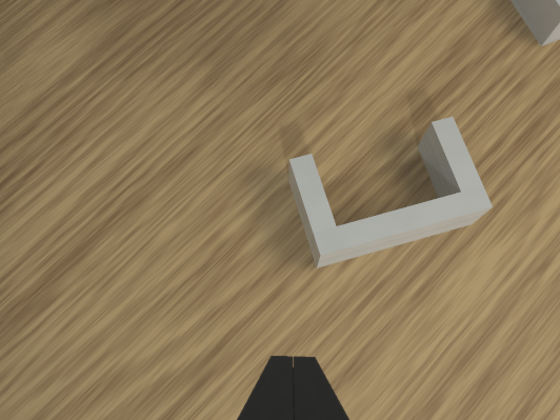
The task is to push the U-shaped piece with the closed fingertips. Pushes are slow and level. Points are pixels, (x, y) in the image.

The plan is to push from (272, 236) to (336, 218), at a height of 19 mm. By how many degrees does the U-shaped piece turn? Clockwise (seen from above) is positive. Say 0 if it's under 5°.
0
